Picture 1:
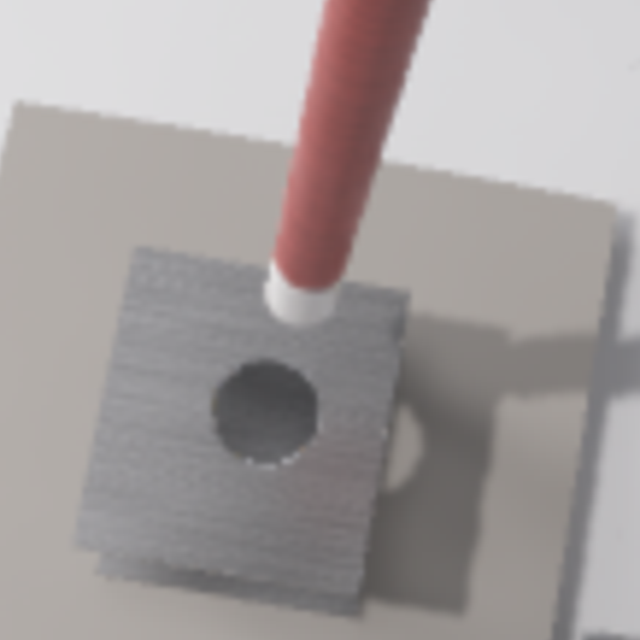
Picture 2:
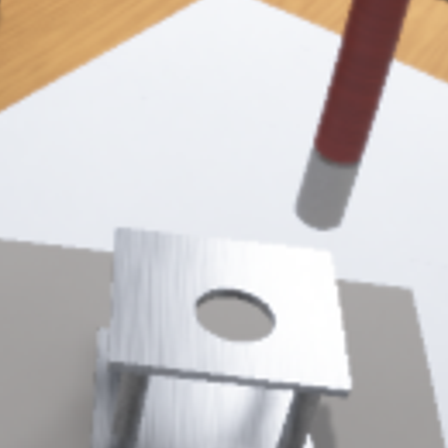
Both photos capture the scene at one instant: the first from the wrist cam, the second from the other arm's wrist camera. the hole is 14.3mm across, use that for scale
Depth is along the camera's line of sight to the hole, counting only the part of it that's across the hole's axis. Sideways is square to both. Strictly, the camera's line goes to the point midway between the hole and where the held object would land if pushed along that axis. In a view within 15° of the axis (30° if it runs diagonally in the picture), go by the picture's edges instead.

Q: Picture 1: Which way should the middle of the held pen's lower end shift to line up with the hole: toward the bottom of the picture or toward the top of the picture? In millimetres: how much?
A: down, 8 mm
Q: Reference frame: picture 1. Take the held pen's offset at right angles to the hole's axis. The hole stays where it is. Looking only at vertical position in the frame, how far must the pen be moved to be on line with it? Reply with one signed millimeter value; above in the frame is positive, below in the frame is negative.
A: -8 mm
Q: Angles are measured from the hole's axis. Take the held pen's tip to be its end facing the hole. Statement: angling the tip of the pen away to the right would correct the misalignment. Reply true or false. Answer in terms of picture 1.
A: true
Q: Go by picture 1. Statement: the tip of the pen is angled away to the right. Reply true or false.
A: false
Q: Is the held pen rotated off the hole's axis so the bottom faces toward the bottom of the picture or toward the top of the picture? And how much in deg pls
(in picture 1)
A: down, 1°
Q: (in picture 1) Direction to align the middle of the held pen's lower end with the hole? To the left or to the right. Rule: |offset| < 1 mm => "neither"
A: left
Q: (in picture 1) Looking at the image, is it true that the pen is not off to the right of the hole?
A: No
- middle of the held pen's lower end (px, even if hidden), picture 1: [301, 295]
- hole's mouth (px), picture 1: [266, 410]
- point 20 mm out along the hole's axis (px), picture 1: [261, 372]
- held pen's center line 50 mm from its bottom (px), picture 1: [341, 136]
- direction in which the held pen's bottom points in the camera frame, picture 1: [-0.23, 0.16, 0.96]
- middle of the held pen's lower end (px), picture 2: [316, 217]
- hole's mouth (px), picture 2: [235, 314]
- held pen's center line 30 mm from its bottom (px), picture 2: [362, 65]
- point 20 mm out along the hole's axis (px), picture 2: [257, 222]
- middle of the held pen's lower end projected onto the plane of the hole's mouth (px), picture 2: [286, 332]
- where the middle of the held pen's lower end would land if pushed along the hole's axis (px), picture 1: [303, 349]
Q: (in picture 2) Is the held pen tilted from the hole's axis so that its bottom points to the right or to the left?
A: left
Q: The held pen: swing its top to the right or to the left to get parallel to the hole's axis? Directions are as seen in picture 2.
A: left
